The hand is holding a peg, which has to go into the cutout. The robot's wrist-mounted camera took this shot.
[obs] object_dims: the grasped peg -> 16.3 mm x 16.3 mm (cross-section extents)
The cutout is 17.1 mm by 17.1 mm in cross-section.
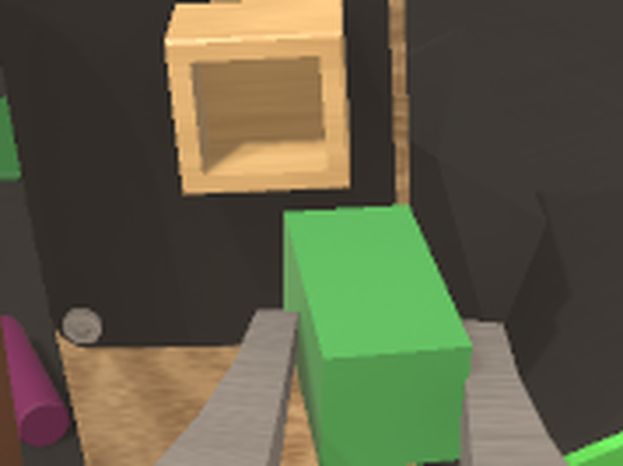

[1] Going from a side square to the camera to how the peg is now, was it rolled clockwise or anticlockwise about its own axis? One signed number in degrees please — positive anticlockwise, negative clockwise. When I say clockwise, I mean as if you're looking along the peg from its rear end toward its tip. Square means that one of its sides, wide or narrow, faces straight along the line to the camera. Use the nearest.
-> -17
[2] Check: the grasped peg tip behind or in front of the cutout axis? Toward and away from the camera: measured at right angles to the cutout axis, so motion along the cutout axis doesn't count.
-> behind
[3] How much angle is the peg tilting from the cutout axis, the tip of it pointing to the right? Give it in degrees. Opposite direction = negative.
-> -9
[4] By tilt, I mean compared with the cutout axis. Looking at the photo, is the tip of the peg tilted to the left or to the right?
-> To the left.
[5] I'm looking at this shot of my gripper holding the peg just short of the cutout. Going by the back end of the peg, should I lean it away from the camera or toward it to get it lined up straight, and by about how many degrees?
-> Away from the camera, 2°
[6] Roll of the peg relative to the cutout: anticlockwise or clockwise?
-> clockwise
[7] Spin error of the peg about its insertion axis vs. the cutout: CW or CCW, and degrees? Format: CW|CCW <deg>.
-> CW 5
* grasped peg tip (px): (345, 262)
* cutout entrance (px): (259, 117)
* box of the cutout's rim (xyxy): [189, 55, 327, 175]
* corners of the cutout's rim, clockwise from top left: (189, 62), (319, 55), (327, 170), (202, 175)
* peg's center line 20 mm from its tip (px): (374, 349)
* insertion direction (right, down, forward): [0.01, -0.40, 0.92]
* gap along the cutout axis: 9.6 mm
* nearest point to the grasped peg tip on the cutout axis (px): (255, 152)
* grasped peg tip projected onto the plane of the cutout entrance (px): (344, 223)
